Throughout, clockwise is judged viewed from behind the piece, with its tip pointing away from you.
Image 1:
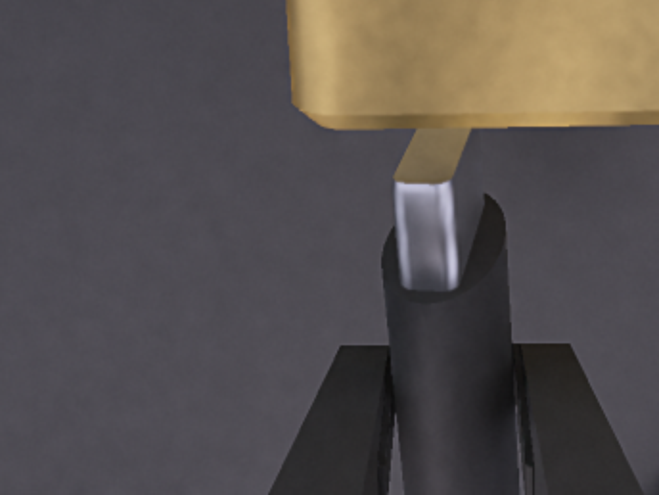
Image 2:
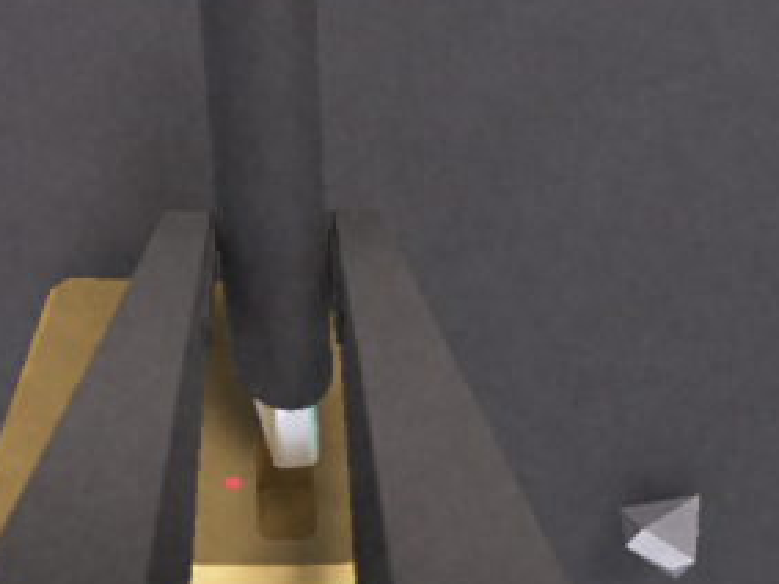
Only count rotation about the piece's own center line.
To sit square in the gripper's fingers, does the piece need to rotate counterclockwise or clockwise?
clockwise

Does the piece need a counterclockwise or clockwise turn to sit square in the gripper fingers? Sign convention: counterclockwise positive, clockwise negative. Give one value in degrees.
-11
